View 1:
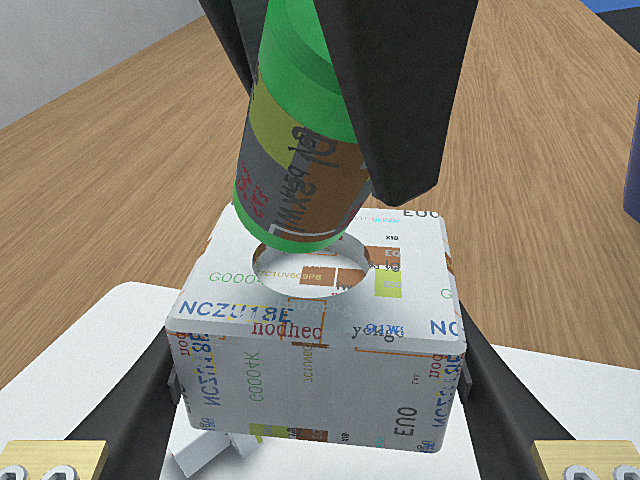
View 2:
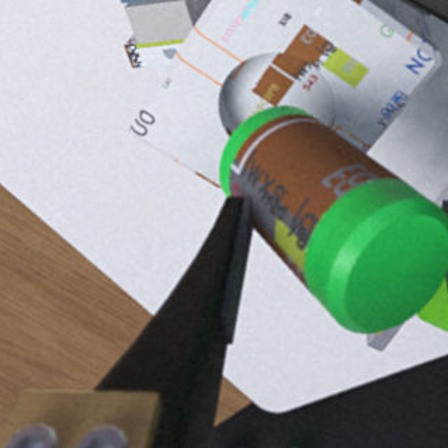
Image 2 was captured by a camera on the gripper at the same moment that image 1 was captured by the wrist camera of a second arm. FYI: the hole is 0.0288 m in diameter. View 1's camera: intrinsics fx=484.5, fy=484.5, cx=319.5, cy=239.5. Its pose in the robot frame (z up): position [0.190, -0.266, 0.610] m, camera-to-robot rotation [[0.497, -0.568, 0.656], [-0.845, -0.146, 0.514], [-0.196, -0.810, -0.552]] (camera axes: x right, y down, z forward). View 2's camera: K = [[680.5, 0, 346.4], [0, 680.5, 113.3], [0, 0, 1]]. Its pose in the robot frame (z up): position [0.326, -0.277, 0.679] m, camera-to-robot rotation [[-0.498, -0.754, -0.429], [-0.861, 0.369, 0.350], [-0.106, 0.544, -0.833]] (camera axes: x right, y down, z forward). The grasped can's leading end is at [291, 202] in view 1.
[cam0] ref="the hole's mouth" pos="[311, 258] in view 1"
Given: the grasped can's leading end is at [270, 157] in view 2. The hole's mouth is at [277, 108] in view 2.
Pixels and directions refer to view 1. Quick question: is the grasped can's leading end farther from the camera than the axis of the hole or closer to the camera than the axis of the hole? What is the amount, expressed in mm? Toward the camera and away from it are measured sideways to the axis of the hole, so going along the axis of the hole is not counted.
2.0 mm closer

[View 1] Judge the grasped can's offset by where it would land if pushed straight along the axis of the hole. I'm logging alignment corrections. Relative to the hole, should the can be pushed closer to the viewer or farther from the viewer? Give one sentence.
It should be pushed farther from the viewer.

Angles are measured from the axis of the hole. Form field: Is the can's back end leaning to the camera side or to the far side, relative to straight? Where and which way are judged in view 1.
The back end leans 29.3° to the camera side.

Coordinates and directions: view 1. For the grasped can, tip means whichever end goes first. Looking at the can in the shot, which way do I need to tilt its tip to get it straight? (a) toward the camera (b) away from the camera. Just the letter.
a

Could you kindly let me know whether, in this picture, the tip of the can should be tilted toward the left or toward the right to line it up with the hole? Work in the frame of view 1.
The tip should be tilted toward the right.

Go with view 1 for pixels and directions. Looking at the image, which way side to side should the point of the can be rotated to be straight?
Right
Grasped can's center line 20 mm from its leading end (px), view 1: [314, 148]
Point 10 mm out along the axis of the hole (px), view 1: [310, 223]
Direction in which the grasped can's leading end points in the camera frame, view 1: [-0.26, 0.43, 0.87]
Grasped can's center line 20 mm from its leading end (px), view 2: [314, 197]
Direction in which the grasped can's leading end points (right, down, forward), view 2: [-0.53, -0.35, 0.77]
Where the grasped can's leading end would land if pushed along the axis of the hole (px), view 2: [277, 125]
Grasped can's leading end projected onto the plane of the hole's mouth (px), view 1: [294, 263]
